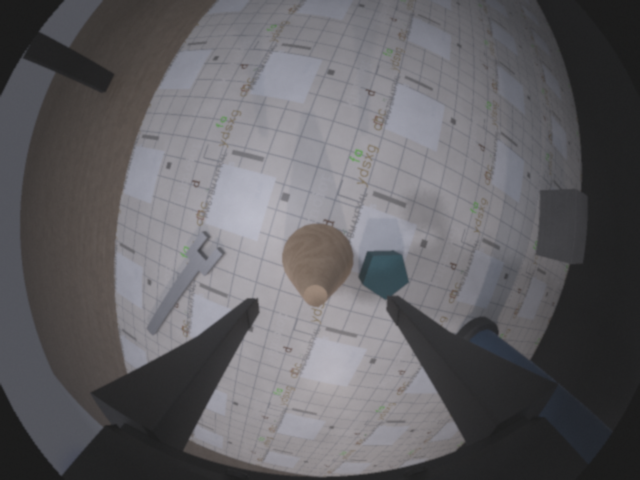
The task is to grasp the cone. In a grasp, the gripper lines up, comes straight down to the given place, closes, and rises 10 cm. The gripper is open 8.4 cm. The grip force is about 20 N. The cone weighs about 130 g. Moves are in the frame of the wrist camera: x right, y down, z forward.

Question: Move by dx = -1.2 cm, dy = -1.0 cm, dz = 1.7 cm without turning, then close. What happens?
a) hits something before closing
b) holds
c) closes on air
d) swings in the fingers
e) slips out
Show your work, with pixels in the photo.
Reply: Open fingertips: (249, 284) and (364, 283)
Their height above the table: 8.7 cm
Way in: clear.
The fingers overlap it by 2.1 cm from their tips.
Width at the pads: 2.6 cm
Once gripped, the pads press on it about 15° from head-on.
Weight: about 130 g
Center of mass: (317, 266), 0.1 cm horizontally from the middle of where it's gripped
The pads can hold that.
Answer: b

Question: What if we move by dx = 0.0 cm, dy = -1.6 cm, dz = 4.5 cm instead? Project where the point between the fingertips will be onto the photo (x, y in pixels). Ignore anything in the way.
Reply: (322, 271)

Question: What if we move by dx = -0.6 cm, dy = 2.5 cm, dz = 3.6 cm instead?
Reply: (314, 321)

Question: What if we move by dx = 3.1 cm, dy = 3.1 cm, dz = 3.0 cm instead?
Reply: (360, 329)

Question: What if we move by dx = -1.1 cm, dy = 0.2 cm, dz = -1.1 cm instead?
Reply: (304, 313)
